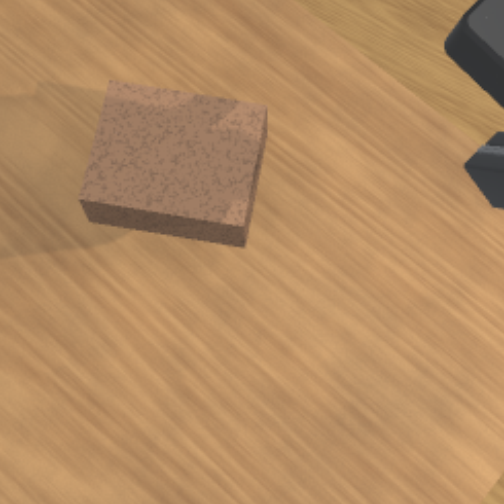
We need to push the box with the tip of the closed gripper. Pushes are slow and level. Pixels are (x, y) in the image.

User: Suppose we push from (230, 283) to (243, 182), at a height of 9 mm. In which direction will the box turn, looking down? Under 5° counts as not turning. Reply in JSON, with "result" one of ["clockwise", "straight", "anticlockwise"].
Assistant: {"result": "anticlockwise"}
